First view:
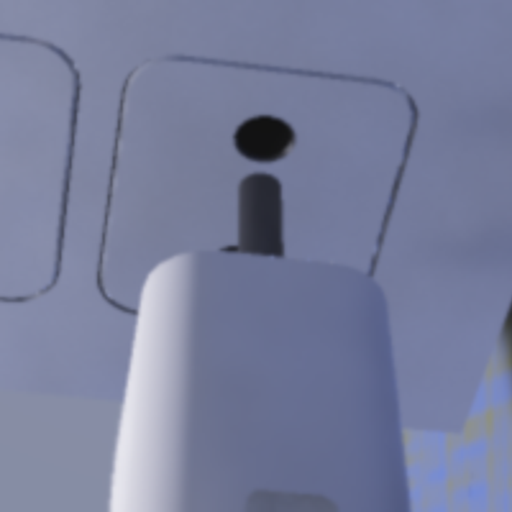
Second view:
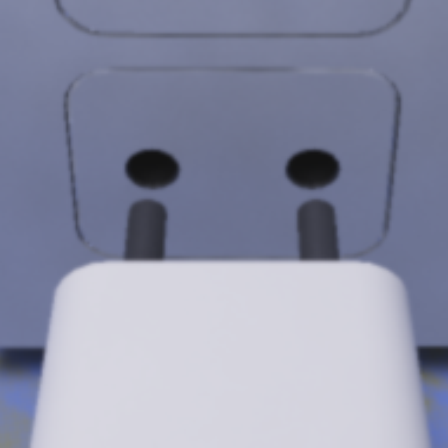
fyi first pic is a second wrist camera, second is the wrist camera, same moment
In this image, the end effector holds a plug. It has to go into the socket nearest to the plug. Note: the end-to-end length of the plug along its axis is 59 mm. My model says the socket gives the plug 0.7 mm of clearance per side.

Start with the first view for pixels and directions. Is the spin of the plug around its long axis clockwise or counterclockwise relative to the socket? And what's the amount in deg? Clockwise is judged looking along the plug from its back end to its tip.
0°

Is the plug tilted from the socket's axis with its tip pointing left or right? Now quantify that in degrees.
0°
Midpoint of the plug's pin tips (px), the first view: (245, 251)
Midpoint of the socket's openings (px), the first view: (250, 204)
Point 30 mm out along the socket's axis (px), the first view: (251, 450)
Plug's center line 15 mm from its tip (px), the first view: (245, 372)
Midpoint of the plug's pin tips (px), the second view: (231, 209)
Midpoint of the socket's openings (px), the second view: (232, 169)
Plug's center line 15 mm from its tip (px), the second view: (231, 321)
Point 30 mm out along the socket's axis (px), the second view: (232, 396)
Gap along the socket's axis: 6.8 mm
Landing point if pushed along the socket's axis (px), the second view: (232, 166)
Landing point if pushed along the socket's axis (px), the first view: (245, 204)
